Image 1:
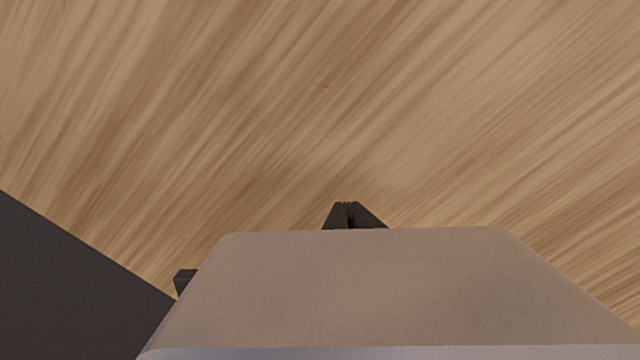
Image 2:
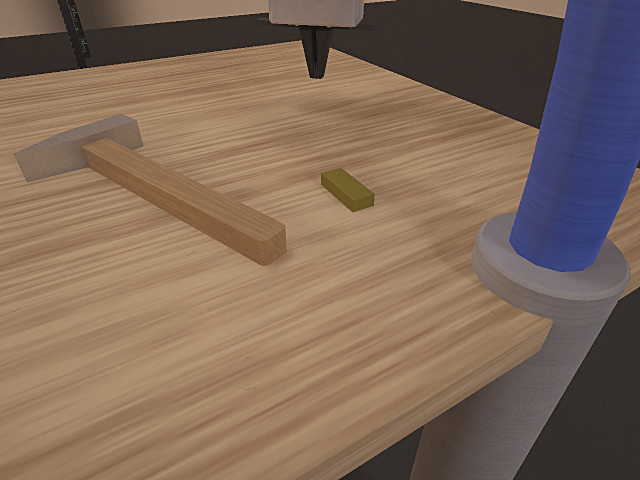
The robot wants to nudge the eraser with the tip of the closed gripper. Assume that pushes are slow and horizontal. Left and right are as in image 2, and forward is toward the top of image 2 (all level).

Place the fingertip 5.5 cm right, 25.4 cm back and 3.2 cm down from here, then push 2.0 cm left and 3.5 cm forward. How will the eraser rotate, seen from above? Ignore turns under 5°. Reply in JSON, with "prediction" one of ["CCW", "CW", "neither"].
{"prediction": "neither"}
